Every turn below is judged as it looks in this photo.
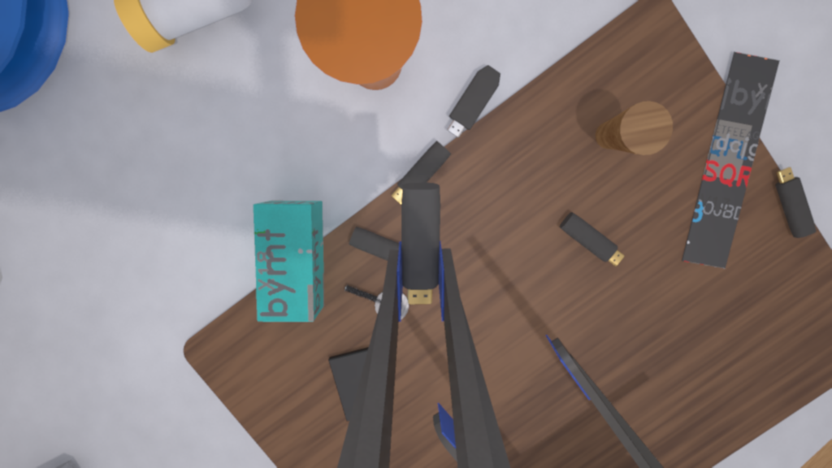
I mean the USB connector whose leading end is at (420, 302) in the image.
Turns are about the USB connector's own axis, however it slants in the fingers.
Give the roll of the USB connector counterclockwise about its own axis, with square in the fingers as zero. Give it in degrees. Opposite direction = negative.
+2.8
